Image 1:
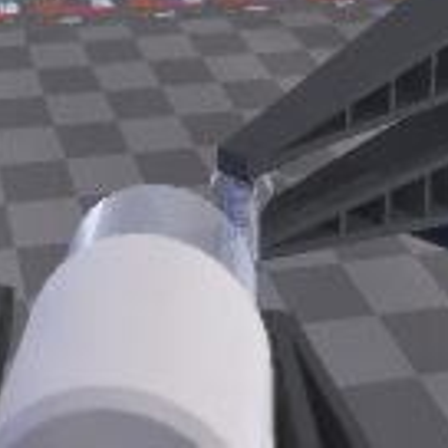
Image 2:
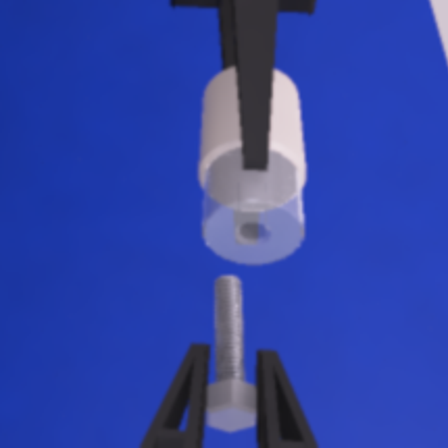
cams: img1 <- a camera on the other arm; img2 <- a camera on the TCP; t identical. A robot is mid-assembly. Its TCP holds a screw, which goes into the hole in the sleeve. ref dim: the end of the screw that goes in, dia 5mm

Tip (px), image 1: (238, 263)
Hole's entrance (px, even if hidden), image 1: (160, 279)
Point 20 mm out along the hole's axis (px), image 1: (173, 200)
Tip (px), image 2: (227, 282)
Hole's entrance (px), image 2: (252, 234)
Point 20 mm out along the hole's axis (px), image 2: (254, 327)
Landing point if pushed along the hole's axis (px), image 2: (229, 205)
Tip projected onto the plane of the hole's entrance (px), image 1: (236, 340)
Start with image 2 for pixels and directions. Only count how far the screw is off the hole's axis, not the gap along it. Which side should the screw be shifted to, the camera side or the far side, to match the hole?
The far side, 9.3 mm.
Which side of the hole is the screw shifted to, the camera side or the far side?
The camera side, 9.3 mm.
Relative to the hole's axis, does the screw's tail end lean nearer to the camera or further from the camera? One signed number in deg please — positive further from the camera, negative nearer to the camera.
+0.1
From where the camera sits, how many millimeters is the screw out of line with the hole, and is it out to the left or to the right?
5.0 mm, to the left
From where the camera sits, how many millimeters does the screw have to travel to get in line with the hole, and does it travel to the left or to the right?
5.0 mm, to the right
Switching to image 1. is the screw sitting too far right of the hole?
yes
